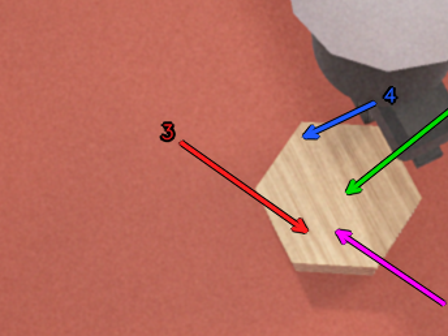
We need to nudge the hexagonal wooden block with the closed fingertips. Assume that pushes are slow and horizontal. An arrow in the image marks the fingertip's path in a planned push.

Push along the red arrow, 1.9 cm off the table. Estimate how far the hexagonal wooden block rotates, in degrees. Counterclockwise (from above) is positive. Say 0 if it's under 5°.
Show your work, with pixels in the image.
The push goes from (181, 143) to (305, 230).
In the image, it goes mostly right.
The center of mass is at (338, 201).
The push's line passes below the center of mass.
Pushing right, below the center of mass, turns it counterclockwise.
Answer: 34
